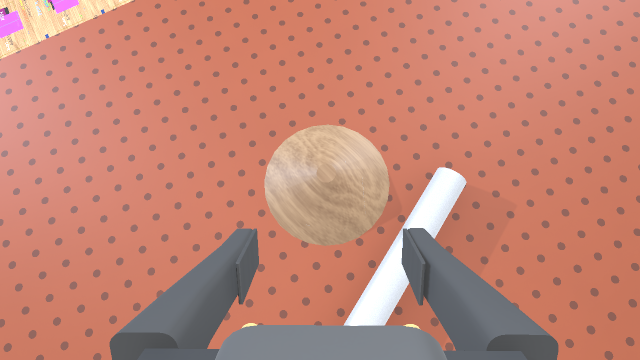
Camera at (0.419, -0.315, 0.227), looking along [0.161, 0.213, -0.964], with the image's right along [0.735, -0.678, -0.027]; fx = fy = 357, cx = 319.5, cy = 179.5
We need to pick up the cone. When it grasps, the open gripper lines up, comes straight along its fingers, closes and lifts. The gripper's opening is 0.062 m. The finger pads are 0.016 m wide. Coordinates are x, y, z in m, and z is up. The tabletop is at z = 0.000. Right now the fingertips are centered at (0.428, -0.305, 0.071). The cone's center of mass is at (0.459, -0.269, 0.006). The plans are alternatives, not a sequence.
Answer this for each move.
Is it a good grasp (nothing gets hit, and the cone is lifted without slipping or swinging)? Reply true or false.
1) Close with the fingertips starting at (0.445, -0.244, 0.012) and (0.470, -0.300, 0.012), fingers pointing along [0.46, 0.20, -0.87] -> false
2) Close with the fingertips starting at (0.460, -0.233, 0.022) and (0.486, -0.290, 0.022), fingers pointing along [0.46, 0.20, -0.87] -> false
